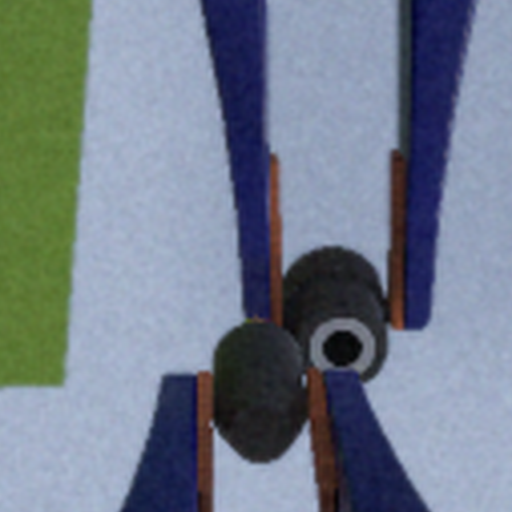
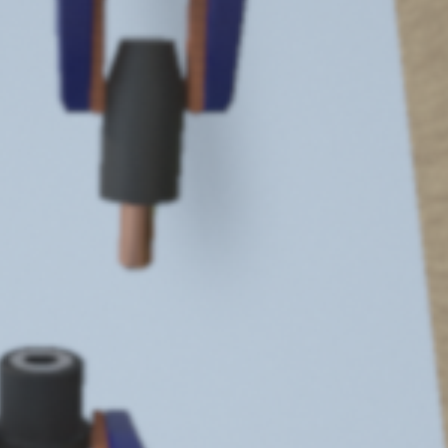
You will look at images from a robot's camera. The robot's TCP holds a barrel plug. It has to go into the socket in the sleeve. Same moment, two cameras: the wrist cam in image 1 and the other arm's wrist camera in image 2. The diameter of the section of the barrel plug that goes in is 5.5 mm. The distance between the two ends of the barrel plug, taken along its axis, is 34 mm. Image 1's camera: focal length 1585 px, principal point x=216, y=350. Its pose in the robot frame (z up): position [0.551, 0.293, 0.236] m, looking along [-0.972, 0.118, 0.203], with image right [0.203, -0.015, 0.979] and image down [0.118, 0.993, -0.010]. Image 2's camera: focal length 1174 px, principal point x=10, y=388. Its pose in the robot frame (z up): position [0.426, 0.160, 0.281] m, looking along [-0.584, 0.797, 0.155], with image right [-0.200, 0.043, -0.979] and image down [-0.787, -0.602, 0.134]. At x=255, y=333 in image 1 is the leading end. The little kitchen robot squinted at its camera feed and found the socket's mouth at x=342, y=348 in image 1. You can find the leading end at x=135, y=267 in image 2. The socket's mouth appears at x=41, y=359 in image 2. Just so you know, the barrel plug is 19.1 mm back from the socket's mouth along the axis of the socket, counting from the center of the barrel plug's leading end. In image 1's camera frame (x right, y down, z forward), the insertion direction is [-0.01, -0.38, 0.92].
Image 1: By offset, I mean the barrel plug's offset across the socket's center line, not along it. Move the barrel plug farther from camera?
Yes

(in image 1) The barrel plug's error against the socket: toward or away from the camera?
Toward

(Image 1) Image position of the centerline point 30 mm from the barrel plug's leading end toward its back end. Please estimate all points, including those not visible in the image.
x=260, y=421

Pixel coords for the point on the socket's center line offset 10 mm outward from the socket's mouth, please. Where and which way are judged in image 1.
x=347, y=373

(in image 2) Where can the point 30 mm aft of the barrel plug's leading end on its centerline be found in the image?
x=145, y=67

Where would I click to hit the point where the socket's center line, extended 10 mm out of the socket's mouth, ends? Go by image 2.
x=41, y=303

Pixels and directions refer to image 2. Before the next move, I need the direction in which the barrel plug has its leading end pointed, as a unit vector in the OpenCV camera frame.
[-0.01, 0.93, 0.37]

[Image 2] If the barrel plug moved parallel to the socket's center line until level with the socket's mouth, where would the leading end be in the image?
x=130, y=382

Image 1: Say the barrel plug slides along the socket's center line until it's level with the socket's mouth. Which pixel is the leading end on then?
x=251, y=287

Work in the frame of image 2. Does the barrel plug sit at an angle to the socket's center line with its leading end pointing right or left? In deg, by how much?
Left, 0.7°
